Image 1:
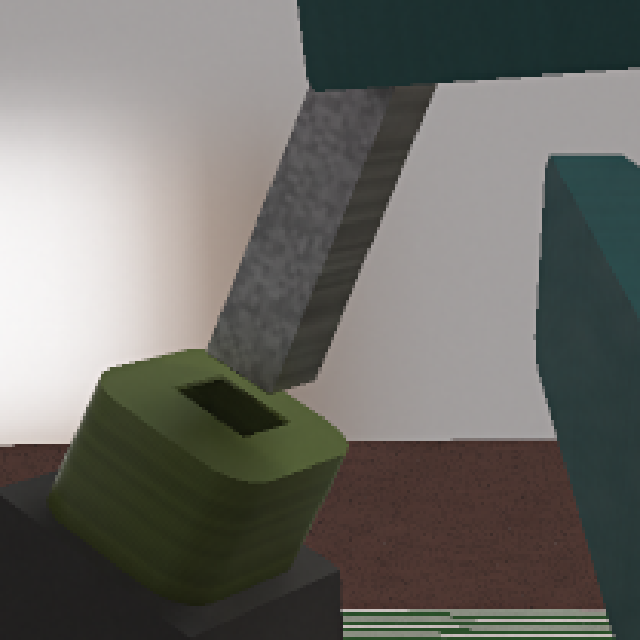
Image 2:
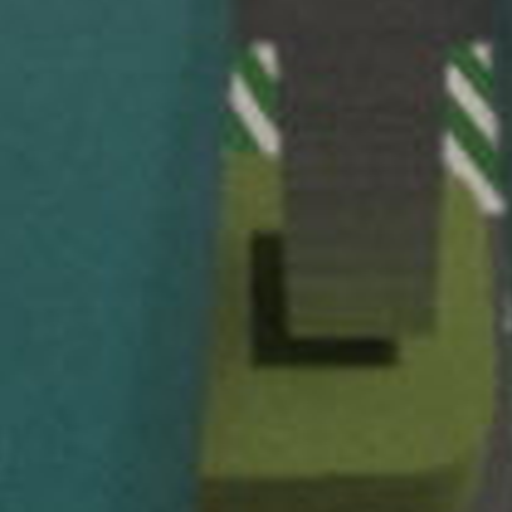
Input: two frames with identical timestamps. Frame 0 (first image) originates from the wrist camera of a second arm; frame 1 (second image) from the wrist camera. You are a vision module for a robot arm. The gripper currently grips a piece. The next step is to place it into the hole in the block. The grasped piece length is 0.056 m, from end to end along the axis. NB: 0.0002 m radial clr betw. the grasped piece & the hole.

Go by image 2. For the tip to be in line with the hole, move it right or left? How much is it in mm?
2 mm left

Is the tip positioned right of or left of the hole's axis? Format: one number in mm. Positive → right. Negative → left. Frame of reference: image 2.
+2

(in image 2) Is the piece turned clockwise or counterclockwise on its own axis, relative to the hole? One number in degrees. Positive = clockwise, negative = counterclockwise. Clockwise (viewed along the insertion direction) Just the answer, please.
+1

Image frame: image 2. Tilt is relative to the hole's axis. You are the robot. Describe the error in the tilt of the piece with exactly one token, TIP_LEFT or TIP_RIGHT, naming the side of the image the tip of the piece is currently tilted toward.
TIP_RIGHT

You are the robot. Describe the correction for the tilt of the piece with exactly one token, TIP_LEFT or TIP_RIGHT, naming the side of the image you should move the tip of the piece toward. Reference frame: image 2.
TIP_LEFT

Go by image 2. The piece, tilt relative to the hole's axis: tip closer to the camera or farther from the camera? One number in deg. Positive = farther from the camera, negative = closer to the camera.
-2
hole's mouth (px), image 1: (232, 405)
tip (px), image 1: (260, 368)
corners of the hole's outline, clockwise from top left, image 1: (176, 388), (221, 376), (287, 421), (243, 435)
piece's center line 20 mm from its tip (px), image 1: (324, 207)
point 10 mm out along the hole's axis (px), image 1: (267, 327)
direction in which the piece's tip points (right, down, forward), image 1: [-0.34, 0.88, 0.33]
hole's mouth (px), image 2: (322, 296)
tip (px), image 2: (362, 270)
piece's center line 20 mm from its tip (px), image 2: (362, 121)
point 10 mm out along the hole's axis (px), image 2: (325, 234)
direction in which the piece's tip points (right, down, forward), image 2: [0.00, 0.58, 0.81]
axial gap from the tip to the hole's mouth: 4 mm
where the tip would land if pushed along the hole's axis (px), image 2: (359, 297)
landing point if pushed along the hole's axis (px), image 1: (244, 402)

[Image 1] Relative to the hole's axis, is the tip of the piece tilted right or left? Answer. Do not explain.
right
